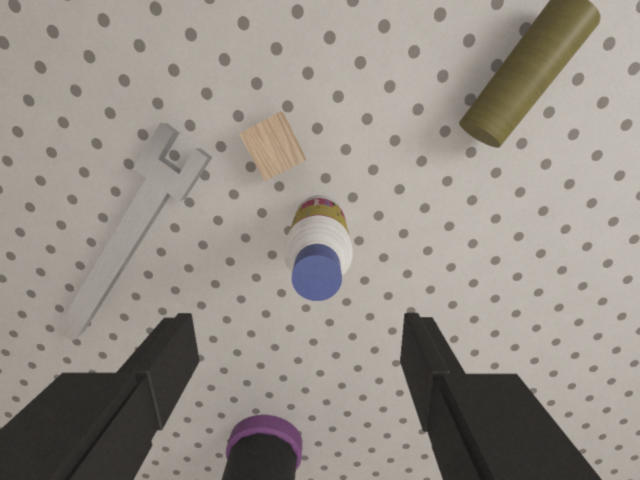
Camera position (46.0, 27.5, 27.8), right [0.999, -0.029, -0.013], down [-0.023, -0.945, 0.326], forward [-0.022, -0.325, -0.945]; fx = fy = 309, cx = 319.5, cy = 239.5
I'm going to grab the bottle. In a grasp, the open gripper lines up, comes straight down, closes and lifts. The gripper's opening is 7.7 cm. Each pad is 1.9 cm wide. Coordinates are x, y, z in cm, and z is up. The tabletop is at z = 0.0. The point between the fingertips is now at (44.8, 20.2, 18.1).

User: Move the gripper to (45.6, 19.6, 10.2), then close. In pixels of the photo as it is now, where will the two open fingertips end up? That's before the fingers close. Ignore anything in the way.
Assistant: (260, 266) and (384, 266)

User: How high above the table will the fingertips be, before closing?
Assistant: 10.2 cm

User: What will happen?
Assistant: It's held firmly, and lifts cleanly.
